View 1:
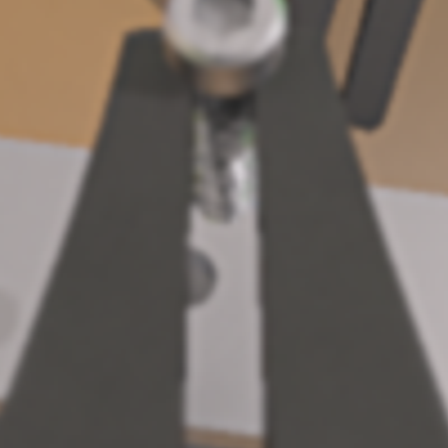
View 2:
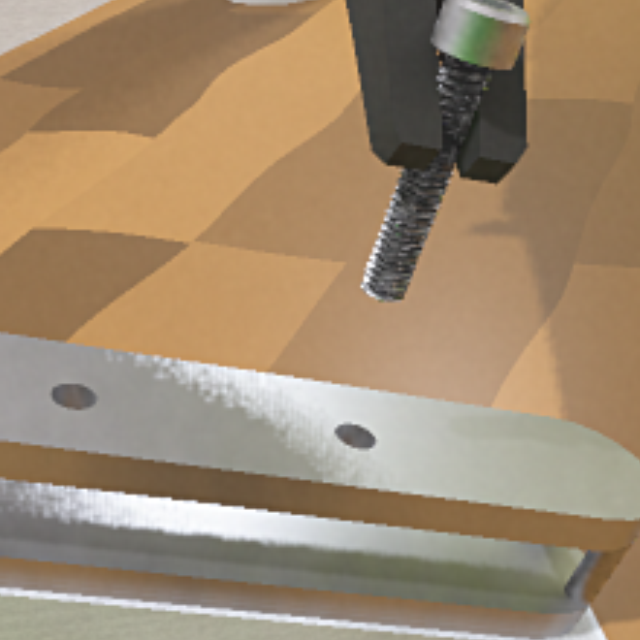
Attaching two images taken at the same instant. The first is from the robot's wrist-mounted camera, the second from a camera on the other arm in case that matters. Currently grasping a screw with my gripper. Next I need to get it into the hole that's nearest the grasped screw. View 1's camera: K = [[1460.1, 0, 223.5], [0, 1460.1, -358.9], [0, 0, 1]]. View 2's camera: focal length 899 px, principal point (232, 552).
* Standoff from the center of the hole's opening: 22.1 mm
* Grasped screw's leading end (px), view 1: (223, 194)
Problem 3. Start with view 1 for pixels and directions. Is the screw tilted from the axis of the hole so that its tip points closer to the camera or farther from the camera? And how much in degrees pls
Closer, 1 deg
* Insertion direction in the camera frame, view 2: [-0.22, 0.73, 0.65]
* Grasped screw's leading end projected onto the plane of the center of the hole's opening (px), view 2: (332, 432)
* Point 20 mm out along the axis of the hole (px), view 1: (185, 198)
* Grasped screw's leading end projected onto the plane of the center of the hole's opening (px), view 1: (221, 282)
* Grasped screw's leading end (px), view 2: (381, 292)
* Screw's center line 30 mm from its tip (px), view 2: (478, 36)
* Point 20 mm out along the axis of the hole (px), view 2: (402, 311)
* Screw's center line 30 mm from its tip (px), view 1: (223, 28)
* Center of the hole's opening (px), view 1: (187, 277)
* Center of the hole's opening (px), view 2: (355, 436)
